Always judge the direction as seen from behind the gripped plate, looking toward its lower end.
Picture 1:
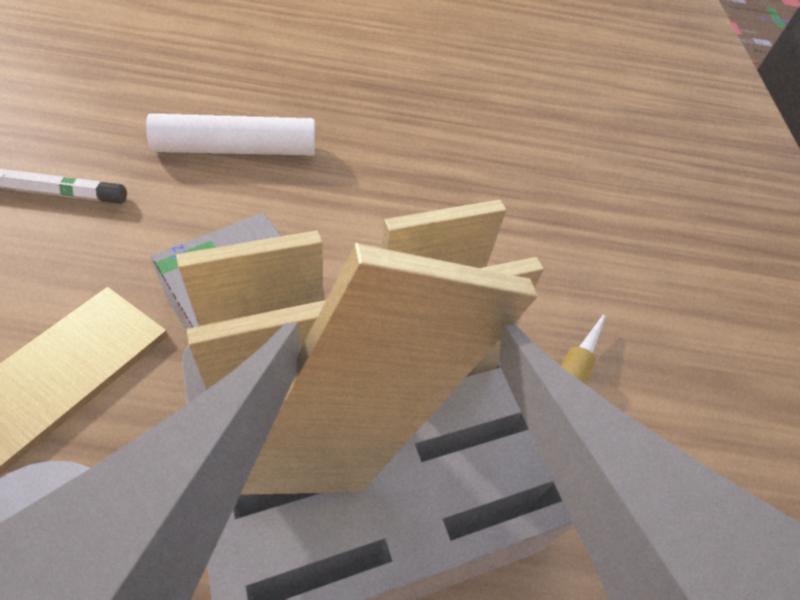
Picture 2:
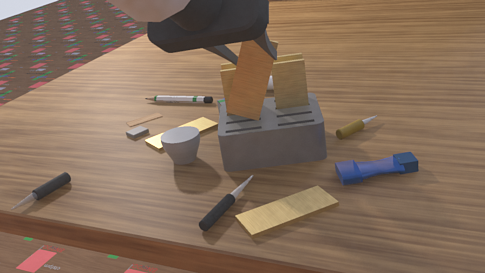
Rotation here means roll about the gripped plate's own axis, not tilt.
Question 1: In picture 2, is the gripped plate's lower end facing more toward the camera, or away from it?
away

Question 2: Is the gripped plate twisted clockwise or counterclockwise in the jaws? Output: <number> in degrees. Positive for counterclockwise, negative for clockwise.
13

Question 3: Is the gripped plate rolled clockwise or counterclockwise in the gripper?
counterclockwise
